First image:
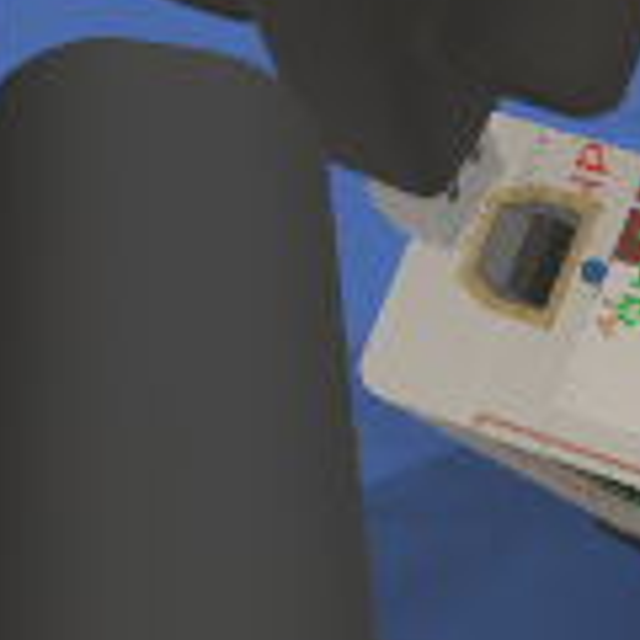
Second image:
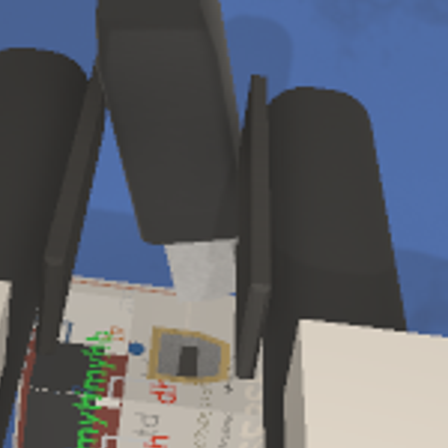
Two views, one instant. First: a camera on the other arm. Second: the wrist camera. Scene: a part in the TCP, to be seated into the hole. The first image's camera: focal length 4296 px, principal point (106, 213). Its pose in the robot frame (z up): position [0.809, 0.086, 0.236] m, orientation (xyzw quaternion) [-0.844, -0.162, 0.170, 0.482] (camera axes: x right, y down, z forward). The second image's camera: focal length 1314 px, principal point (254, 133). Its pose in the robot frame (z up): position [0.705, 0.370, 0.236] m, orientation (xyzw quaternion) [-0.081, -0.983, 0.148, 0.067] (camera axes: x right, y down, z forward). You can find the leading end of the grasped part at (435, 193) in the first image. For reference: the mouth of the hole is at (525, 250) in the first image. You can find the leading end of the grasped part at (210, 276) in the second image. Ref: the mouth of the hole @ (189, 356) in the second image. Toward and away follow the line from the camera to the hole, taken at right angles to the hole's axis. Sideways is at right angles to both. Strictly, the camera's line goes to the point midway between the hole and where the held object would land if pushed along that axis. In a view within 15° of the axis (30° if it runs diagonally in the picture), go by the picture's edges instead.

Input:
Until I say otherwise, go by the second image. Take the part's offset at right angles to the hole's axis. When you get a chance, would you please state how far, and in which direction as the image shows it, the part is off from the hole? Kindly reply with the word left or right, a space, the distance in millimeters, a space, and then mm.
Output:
right 1 mm
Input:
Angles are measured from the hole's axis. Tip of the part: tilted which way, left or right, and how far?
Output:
14° to the right
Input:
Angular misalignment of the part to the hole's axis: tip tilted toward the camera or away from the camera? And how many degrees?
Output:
17° away
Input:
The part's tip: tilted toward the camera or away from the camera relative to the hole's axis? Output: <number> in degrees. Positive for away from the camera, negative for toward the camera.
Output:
17
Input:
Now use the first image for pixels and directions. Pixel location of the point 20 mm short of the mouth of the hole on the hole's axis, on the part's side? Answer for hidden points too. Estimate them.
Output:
(390, 166)
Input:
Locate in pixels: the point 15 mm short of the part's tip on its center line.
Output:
(399, 93)
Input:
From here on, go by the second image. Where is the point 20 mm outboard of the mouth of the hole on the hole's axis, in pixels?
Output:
(211, 220)
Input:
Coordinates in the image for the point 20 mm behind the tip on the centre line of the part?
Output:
(185, 156)
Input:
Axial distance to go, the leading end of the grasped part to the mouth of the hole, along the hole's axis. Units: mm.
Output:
12 mm
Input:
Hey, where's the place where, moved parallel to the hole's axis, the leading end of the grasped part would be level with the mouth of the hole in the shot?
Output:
(196, 358)
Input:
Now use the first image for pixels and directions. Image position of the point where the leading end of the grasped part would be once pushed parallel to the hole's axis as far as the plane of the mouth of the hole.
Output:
(517, 244)
